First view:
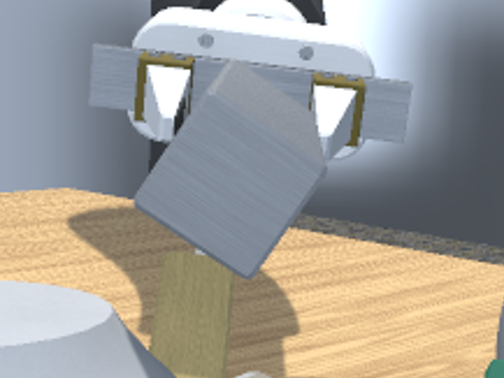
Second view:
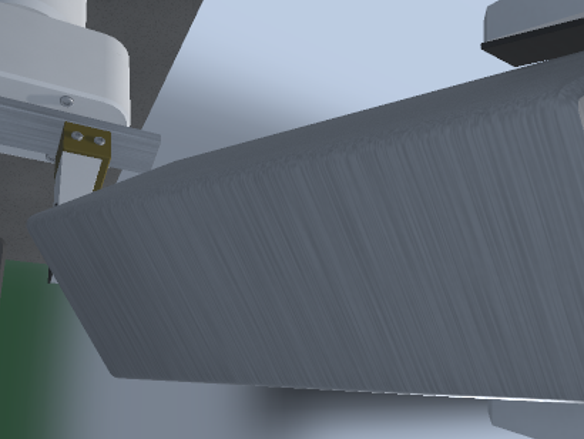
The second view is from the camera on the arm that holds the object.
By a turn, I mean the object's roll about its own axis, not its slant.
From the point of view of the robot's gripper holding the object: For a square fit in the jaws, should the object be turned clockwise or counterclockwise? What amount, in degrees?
Clockwise, 28°
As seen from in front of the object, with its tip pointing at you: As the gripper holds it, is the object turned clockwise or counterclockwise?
Clockwise
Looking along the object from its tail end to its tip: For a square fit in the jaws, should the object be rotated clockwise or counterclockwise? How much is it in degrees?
Clockwise, 28°
